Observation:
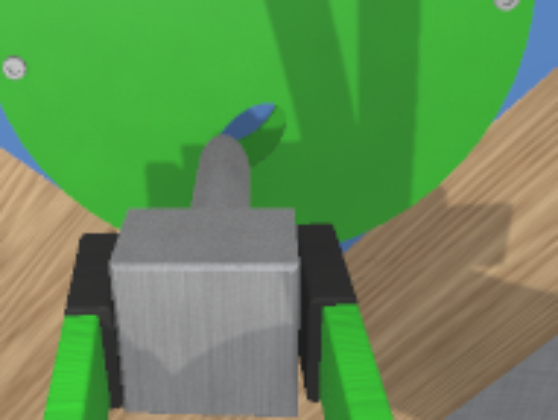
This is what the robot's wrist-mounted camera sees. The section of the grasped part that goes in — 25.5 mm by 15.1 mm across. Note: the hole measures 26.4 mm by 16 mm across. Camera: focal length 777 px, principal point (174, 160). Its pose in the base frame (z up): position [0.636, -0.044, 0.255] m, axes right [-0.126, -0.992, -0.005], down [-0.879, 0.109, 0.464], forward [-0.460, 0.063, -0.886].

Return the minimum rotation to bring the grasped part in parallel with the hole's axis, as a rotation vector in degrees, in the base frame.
[5, -5, 0]

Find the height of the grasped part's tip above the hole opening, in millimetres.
6.0 mm

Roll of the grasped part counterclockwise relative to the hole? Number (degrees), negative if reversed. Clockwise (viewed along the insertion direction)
+43

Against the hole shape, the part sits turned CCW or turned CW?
CCW

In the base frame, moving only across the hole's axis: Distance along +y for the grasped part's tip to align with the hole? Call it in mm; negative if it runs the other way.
-8.5

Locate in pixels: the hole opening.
(249, 138)

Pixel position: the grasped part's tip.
(224, 174)

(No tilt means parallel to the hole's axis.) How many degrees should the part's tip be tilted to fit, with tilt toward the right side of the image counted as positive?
-5°

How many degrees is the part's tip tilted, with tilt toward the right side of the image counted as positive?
5°

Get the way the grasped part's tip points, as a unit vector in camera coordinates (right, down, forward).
[0.10, -0.39, 0.91]

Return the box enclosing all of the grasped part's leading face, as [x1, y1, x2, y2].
[201, 136, 247, 210]

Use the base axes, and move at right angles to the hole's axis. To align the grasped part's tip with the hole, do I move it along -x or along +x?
+x

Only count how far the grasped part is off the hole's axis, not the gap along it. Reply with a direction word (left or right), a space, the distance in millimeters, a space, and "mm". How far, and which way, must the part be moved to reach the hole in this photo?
right 8.7 mm

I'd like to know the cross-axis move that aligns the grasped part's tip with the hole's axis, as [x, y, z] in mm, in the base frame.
[7.6, -8.5, 0.0]

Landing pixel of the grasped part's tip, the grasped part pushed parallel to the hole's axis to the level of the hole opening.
(223, 164)

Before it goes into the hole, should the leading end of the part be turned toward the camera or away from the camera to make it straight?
toward

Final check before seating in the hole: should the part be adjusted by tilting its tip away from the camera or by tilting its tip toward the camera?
It should be adjusted by tilting its tip 5° toward the camera.

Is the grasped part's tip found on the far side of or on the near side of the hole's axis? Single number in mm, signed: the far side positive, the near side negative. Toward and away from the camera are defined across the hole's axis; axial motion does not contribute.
+7.3

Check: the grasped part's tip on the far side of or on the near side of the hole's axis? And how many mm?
Far side, 7.3 mm

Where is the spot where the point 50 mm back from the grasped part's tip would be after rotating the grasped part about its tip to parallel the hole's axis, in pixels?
(235, 276)
